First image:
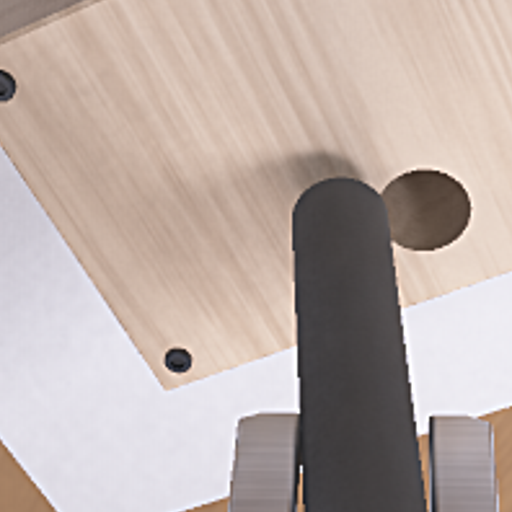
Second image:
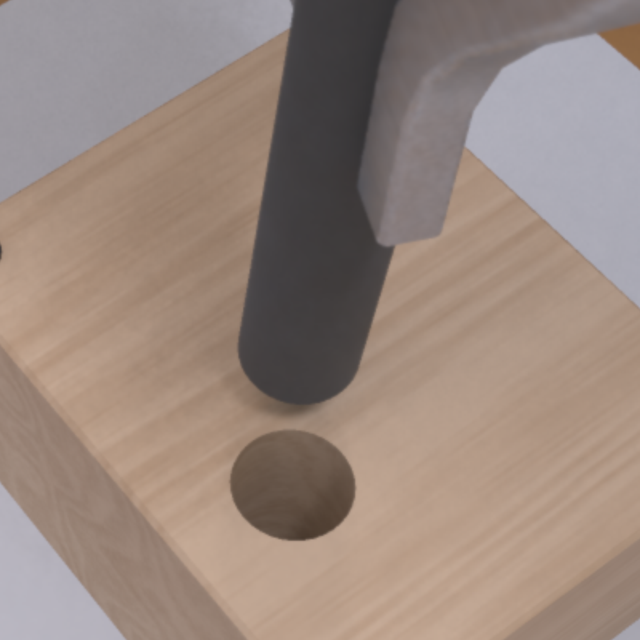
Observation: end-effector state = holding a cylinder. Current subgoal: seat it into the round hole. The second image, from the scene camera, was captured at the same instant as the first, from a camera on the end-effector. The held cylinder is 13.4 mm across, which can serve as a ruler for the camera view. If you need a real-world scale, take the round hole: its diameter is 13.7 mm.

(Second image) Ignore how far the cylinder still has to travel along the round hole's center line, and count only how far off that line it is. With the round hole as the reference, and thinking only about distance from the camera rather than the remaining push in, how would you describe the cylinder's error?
Further from the camera than the target

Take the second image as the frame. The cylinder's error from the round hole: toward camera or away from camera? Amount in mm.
Away from camera, 12.4 mm.

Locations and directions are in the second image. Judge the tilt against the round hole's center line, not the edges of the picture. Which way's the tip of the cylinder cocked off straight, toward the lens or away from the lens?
Away

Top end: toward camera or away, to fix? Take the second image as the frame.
away

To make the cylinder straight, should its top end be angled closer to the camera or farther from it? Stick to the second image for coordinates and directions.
It should be angled farther from the camera.

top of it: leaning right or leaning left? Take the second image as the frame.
right
